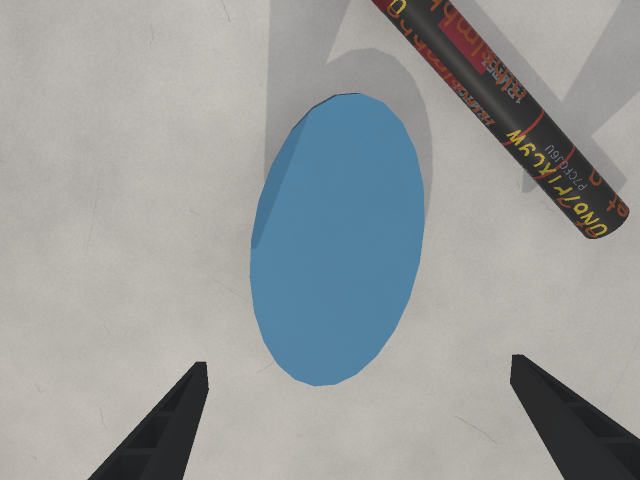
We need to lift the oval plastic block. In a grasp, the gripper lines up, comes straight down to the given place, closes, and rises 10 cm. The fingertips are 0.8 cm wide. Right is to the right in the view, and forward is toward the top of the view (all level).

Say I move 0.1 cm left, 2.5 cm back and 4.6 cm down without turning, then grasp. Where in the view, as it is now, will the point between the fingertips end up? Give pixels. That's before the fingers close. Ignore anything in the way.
[343, 369]

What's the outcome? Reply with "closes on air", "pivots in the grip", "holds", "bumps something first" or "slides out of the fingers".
slides out of the fingers
